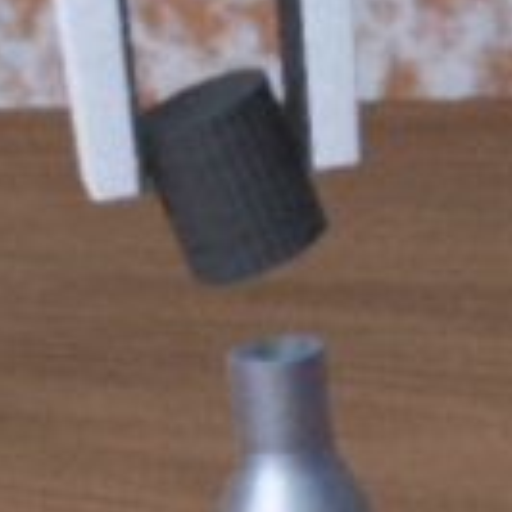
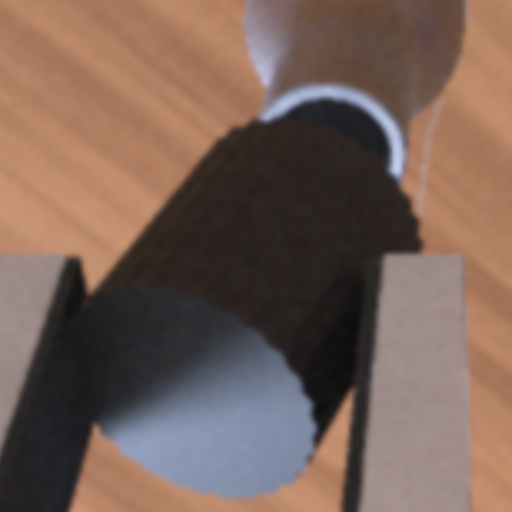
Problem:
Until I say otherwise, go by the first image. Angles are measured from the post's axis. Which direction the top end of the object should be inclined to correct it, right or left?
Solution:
It should be inclined to the right.

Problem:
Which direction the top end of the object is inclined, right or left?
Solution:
It is inclined to the left.

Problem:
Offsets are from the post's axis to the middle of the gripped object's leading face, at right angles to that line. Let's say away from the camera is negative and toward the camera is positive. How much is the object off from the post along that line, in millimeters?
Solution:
-1.6 mm

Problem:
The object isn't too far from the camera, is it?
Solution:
Yes, it is.

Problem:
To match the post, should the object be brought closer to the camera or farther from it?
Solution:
Closer

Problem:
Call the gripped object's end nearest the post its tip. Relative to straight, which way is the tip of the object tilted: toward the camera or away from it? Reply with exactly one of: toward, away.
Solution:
away
